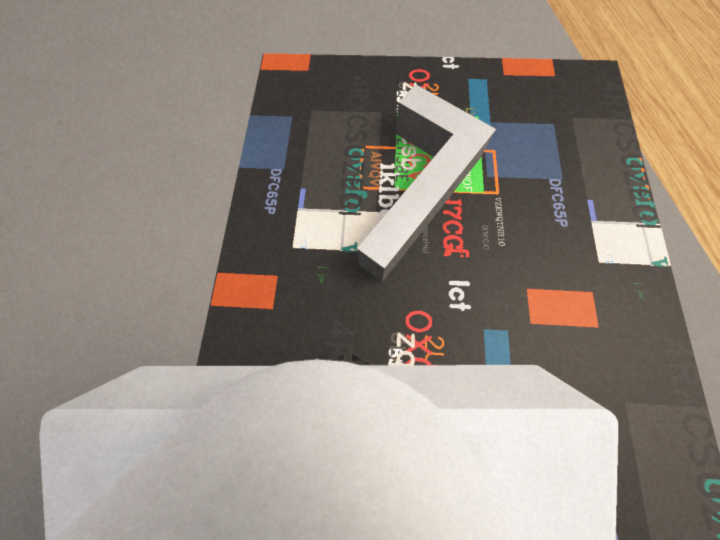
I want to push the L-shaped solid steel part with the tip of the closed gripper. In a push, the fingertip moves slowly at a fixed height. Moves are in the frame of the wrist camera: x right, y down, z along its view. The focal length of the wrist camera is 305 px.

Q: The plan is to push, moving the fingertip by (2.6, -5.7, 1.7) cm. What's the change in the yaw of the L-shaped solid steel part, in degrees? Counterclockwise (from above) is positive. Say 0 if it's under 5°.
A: 0
